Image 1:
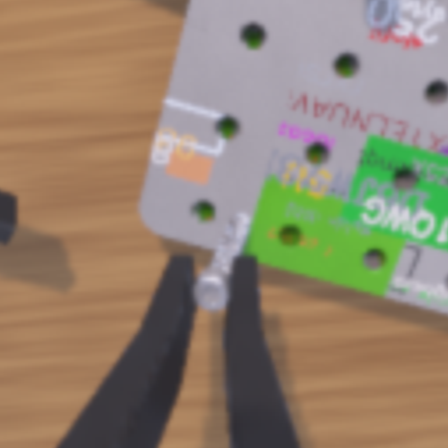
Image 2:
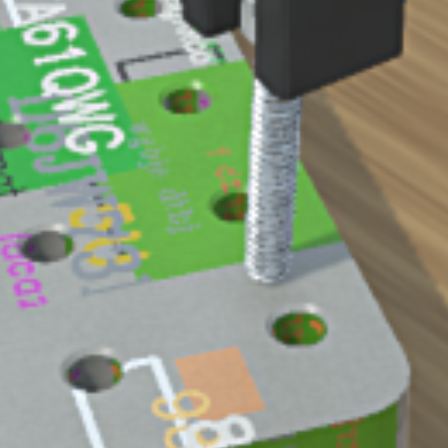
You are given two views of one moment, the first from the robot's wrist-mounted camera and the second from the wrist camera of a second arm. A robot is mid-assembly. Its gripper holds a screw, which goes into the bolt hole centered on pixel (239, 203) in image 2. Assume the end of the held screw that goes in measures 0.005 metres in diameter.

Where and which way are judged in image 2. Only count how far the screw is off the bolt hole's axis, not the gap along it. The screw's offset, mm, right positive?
2.8 mm
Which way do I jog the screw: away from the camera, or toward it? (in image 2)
away
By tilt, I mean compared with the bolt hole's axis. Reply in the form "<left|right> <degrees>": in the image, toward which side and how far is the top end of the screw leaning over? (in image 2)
right 3.6
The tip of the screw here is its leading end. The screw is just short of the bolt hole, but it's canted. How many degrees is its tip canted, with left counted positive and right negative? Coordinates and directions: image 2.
+3.6°
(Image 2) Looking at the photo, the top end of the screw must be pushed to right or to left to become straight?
left
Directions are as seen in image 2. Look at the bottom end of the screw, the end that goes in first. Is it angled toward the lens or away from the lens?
away
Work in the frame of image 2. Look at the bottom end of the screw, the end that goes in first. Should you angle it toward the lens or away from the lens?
toward
